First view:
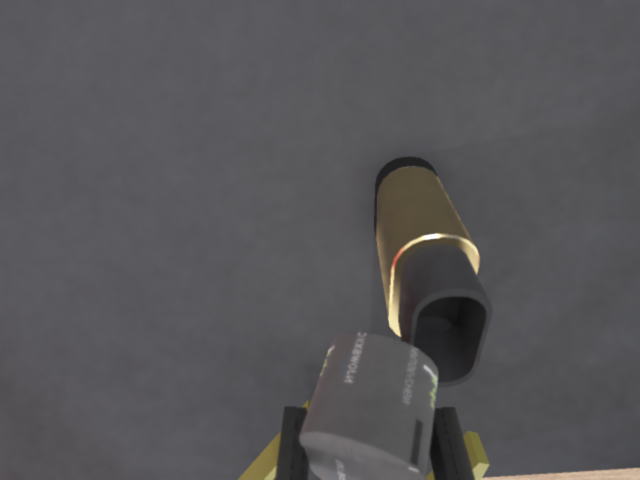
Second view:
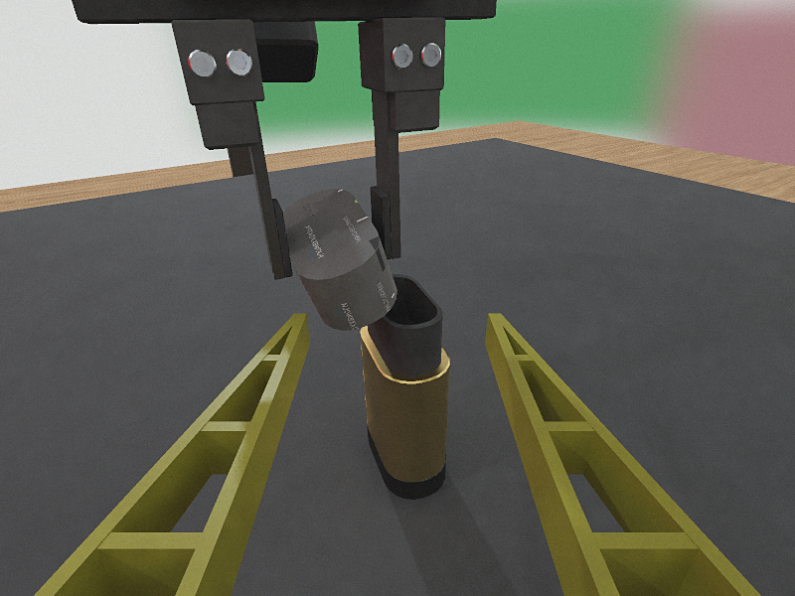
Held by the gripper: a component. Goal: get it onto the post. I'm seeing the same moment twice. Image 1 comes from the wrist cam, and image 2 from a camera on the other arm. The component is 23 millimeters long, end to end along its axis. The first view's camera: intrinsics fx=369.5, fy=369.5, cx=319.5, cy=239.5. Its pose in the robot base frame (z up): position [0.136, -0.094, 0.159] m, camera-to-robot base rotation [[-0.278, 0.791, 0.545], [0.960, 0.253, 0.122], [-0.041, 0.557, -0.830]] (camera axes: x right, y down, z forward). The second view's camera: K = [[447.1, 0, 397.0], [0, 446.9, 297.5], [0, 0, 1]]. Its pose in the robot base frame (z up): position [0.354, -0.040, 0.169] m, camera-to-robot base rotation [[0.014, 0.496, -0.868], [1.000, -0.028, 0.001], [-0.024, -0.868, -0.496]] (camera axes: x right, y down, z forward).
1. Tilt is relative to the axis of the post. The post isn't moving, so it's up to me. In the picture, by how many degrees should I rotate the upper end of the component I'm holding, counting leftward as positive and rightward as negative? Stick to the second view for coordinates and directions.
-12.9°

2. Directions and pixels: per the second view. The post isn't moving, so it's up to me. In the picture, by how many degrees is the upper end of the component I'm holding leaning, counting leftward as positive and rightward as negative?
12.9°

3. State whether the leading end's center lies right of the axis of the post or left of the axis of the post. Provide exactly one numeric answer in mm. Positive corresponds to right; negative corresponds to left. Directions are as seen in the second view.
-19.0

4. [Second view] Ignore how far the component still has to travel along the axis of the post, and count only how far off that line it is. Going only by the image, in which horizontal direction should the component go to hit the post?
Rightward

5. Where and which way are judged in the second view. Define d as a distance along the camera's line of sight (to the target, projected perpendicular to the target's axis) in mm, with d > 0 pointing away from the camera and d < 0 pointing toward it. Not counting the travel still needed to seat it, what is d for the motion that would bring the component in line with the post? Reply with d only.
6.4

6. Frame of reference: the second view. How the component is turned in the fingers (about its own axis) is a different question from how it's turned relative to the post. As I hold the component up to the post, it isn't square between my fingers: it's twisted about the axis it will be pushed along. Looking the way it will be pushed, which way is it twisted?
Counterclockwise

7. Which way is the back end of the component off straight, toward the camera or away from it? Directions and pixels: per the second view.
Toward the camera, by 15.7°.

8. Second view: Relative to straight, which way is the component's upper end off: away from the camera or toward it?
Its upper end is off toward the camera.

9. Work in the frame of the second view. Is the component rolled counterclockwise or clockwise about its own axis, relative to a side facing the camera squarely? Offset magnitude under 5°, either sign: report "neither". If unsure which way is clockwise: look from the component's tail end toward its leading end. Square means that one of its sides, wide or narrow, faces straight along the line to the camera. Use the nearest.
neither
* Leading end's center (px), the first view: (381,381)
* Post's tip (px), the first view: (446,343)
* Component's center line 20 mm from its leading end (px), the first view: (363,461)
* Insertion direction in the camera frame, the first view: [0.04, -0.56, 0.83]
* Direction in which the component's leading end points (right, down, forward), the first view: [0.32, -0.69, 0.65]
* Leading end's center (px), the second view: (348,280)
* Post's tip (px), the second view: (401,298)
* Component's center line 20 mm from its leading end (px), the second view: (328,236)
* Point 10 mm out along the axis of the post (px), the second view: (401,274)
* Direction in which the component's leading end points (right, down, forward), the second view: [0.23, 0.67, 0.70]
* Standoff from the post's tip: 12.1 mm
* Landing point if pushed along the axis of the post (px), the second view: (350,310)
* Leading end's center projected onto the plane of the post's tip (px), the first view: (377,345)
